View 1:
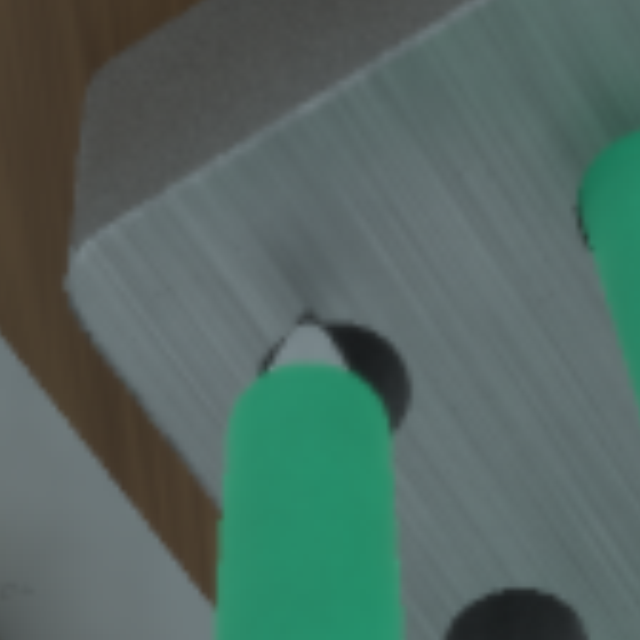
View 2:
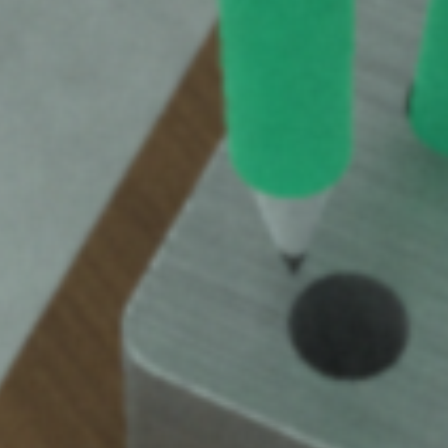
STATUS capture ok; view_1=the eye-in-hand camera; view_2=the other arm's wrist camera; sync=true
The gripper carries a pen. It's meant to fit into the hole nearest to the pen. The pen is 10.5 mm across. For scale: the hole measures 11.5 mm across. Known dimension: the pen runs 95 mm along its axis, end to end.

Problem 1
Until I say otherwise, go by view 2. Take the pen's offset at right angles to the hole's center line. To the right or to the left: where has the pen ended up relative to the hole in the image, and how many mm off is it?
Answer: To the left, 5.8 mm
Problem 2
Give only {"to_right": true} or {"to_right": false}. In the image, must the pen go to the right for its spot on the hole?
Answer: {"to_right": true}
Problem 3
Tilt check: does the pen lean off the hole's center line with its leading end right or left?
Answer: Right
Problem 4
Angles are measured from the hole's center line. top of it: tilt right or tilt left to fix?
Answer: right
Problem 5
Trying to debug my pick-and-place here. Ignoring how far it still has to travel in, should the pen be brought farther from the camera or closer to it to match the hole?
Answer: Closer
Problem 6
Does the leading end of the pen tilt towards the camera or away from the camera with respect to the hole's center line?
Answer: Towards
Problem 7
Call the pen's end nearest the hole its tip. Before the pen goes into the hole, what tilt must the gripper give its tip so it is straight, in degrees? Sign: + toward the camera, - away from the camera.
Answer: -2°
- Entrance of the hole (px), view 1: (332, 393)
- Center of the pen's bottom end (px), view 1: (308, 317)
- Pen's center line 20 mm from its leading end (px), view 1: (308, 434)
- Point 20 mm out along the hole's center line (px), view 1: (345, 531)
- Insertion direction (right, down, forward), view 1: [-0.04, -0.57, 0.82]
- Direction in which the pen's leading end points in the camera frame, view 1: [0.00, -0.51, 0.86]
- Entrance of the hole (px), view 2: (348, 326)
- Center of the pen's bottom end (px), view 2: (294, 269)
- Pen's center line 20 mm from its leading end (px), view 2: (290, 150)
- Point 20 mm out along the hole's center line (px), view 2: (366, 220)
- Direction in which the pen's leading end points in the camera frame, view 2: [0.02, 0.44, 0.90]
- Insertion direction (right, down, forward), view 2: [-0.04, 0.40, 0.91]
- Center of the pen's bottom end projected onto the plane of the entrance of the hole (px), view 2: (293, 278)
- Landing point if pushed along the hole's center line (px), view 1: (307, 306)
